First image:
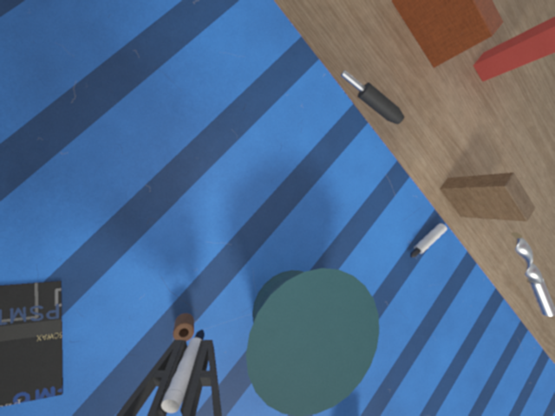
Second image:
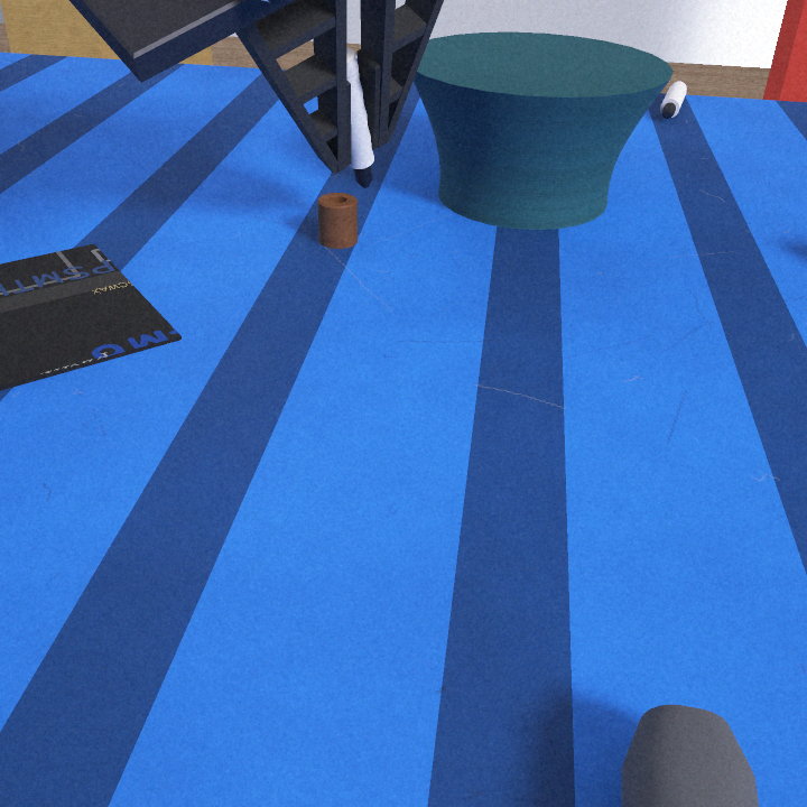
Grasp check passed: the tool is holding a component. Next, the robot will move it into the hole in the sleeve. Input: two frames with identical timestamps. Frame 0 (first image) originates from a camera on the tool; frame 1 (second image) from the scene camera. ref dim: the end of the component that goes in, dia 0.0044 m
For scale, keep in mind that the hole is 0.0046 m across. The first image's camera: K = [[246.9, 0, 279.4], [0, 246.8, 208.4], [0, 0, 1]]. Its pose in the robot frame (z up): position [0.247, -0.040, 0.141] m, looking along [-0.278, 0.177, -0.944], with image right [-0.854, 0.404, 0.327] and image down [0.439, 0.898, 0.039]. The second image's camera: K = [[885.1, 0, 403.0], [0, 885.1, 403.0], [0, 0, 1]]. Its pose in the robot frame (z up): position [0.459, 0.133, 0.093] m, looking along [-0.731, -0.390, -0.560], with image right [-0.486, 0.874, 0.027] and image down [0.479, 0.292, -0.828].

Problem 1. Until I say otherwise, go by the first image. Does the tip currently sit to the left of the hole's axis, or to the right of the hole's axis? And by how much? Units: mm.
right, 8.5 mm
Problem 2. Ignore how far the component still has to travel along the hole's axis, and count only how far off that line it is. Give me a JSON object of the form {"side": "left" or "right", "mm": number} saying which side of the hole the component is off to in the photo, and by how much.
{"side": "right", "mm": 8.5}
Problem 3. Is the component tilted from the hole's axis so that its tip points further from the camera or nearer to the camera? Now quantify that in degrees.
nearer, 13 degrees
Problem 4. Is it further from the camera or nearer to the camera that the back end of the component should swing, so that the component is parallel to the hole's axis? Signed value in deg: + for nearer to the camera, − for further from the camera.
13
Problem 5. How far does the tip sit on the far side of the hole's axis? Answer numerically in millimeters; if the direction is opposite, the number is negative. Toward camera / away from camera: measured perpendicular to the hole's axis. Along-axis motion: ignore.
-0.5
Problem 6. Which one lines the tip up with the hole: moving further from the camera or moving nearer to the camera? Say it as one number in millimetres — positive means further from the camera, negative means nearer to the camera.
0.5
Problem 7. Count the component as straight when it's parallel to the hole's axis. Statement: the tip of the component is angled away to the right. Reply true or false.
true
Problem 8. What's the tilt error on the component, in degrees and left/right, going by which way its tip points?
18° right
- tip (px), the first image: x=201, y=331
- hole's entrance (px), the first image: x=183, y=332
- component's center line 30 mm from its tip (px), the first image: x=177, y=388
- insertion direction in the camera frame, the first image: [-0.33, -0.04, 0.94]
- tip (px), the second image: x=365, y=185
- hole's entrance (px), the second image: x=337, y=199
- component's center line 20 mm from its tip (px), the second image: x=352, y=119
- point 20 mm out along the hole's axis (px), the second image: x=336, y=118
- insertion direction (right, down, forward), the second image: [-0.03, 0.83, 0.56]
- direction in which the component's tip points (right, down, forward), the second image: [0.11, 0.57, 0.82]
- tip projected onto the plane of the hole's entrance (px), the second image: x=365, y=192
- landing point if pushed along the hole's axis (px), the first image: x=201, y=329
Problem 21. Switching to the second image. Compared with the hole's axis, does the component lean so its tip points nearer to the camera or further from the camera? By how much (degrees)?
further, 21 degrees
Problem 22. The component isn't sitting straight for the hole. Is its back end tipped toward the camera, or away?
Toward
